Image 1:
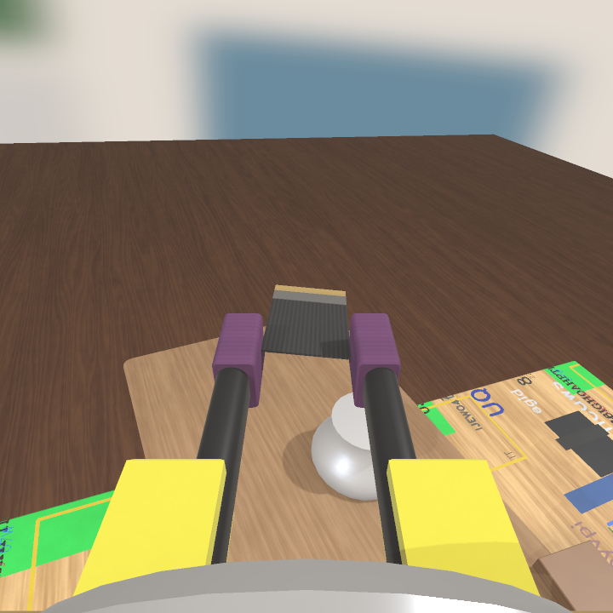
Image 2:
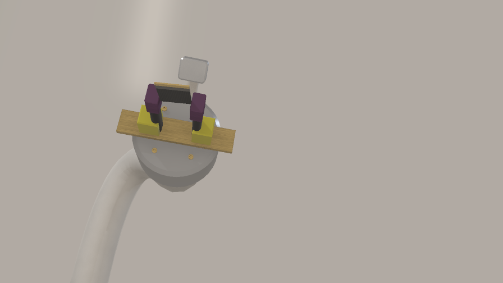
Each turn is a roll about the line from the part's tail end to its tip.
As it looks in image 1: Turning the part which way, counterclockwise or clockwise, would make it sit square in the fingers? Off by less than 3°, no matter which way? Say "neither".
Counterclockwise

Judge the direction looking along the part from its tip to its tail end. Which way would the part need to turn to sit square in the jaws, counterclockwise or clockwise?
Clockwise

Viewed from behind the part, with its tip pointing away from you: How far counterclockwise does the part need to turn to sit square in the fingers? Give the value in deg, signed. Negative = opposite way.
5
